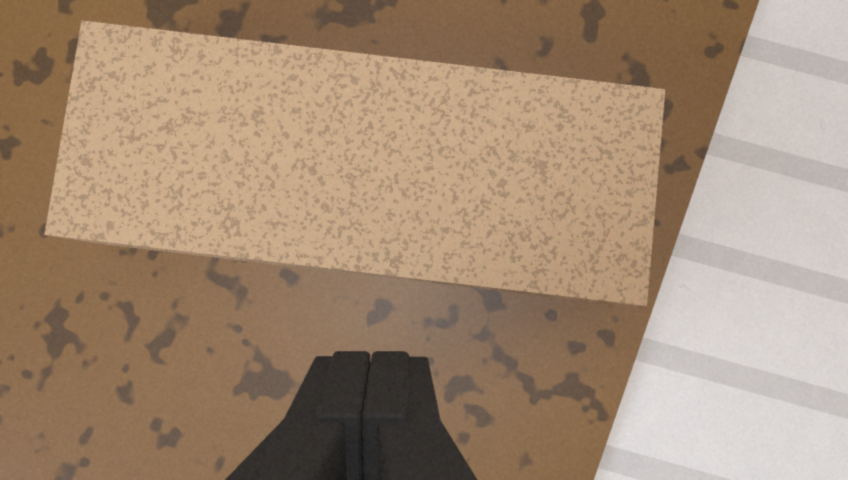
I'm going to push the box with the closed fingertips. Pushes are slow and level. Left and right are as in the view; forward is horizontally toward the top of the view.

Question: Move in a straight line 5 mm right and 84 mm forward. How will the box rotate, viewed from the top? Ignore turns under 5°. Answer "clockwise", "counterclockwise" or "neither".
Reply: counterclockwise
